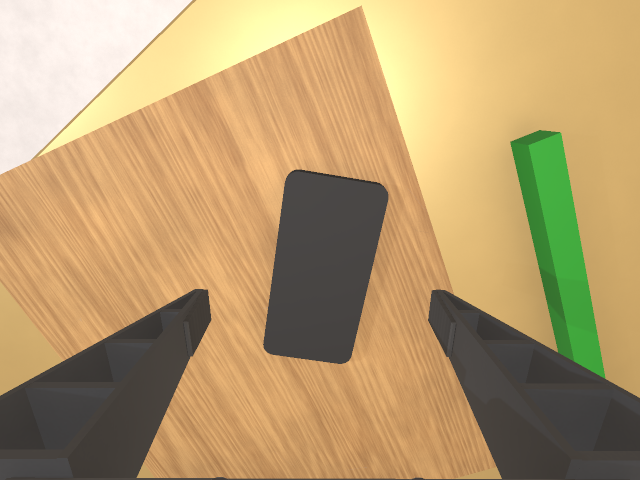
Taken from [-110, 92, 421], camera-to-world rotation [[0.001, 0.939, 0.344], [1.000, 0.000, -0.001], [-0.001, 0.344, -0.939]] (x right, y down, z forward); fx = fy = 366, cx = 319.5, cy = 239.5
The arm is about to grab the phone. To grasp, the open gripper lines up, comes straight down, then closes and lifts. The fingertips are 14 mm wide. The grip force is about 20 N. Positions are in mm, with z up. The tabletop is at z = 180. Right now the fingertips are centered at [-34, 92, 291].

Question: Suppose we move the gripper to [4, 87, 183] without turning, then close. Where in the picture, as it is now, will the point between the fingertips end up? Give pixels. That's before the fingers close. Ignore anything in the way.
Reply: [313, 276]

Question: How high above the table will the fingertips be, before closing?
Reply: 3 mm

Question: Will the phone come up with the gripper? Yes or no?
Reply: Yes
